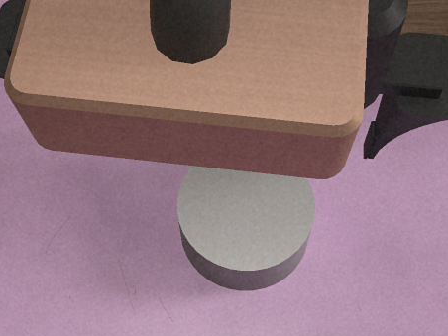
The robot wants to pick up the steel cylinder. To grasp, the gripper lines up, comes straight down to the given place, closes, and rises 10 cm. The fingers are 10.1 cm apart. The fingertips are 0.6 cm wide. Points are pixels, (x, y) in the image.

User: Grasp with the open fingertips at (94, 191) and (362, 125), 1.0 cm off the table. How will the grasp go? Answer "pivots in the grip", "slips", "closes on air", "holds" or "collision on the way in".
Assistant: slips
